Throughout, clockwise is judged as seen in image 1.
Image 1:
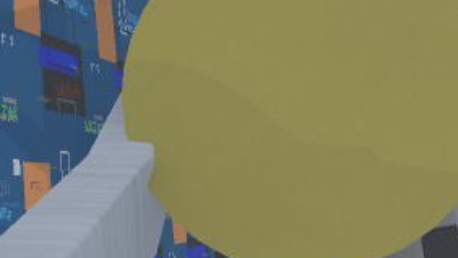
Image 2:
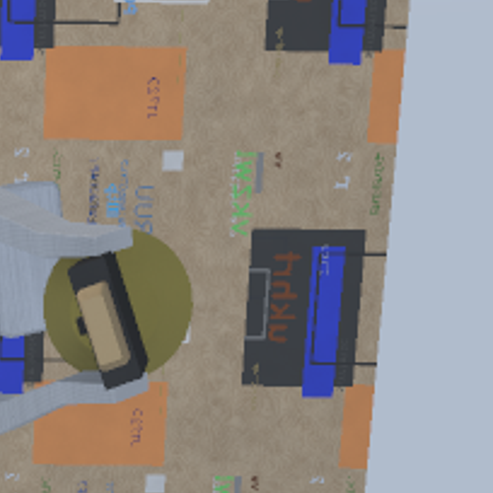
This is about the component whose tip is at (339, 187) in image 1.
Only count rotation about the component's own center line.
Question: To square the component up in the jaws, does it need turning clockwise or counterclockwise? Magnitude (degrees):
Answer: counterclockwise, 11 degrees
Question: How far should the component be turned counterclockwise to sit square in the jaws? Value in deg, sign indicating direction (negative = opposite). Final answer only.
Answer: 11
